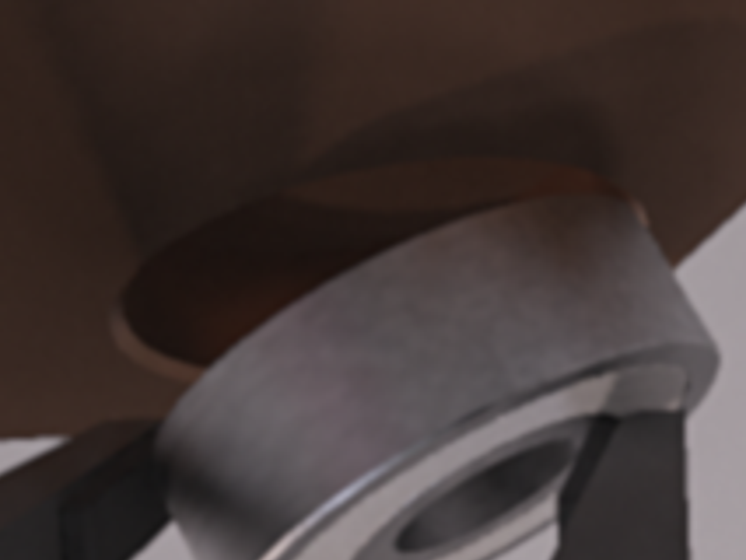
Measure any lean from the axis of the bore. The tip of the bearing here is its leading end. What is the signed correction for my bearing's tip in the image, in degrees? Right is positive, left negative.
16°

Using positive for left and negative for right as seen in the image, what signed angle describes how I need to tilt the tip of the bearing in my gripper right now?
-16°

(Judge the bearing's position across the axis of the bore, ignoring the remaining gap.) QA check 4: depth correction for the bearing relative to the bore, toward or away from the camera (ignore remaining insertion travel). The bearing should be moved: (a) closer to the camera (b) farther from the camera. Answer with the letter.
b
